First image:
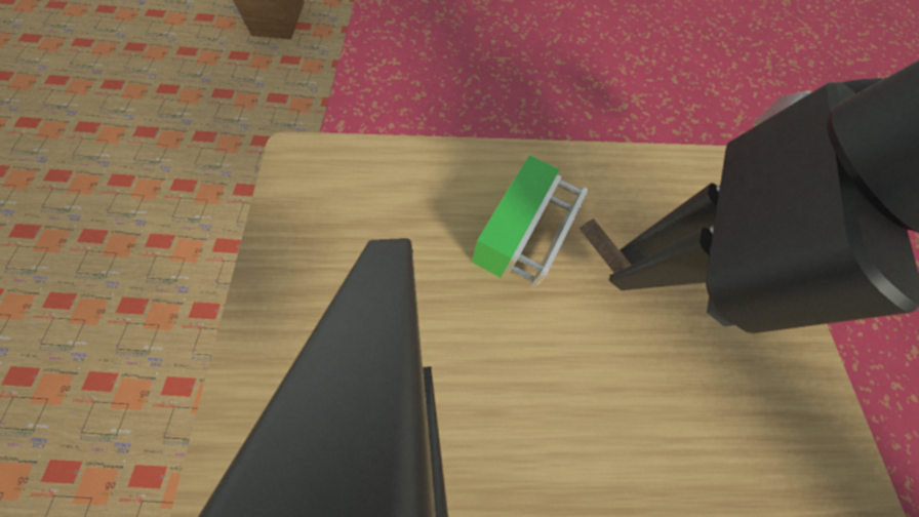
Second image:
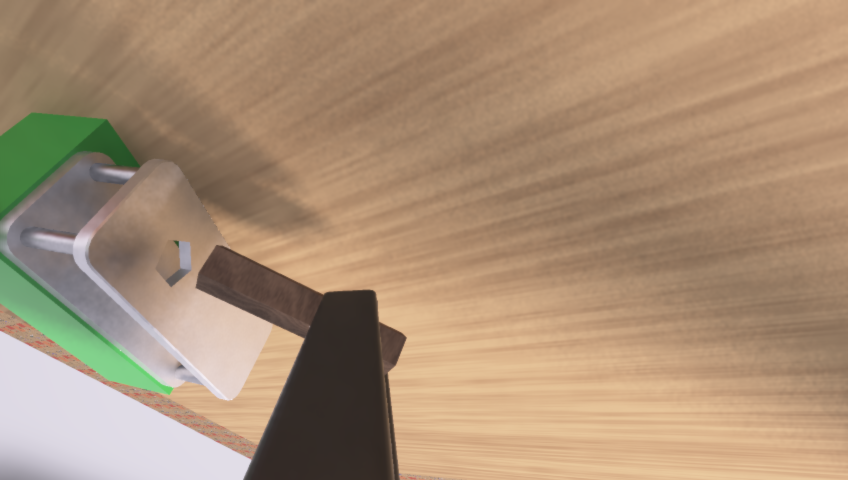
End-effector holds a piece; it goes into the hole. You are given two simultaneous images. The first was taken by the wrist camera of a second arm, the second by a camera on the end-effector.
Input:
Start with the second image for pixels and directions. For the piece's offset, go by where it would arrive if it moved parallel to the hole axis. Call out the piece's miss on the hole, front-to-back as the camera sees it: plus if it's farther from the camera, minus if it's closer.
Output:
-2.5 mm
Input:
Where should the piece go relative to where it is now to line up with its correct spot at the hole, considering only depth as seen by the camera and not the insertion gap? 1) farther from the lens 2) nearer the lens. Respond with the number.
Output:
1
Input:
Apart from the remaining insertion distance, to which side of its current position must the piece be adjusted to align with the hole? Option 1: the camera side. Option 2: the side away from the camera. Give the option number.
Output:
2
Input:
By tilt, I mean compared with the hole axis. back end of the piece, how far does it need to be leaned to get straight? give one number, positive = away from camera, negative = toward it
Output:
-26°
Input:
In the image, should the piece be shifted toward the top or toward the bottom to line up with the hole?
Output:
Toward the bottom
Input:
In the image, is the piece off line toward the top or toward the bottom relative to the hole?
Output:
Toward the top
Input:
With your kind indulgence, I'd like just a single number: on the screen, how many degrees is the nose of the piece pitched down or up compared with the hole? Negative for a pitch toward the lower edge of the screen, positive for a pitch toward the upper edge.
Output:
+17°
